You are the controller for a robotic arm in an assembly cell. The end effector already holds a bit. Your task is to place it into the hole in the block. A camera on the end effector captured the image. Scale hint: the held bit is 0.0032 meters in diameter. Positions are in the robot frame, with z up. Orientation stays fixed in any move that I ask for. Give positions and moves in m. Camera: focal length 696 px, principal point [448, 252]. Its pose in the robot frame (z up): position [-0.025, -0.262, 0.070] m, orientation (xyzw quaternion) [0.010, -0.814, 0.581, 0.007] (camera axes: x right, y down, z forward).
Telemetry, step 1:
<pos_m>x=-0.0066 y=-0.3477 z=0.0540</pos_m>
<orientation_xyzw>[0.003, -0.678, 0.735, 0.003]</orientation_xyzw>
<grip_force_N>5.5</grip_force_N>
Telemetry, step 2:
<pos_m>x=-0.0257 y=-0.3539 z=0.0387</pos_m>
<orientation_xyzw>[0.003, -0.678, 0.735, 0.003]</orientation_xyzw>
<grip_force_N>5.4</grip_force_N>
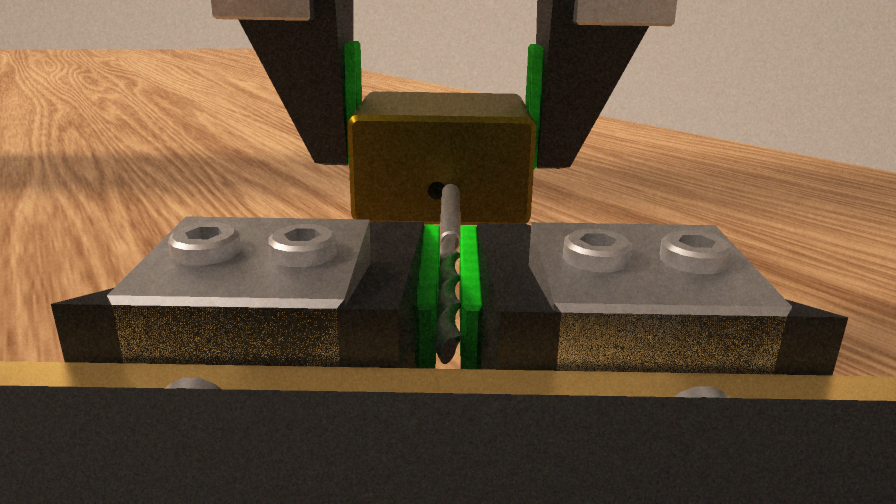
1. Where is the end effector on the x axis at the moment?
-0.0257 m

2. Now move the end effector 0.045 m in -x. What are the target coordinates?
x=-0.0707 y=-0.3539 z=0.0387

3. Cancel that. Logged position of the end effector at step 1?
x=-0.0066 y=-0.3477 z=0.0540

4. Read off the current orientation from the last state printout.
[0.003, -0.678, 0.735, 0.003]
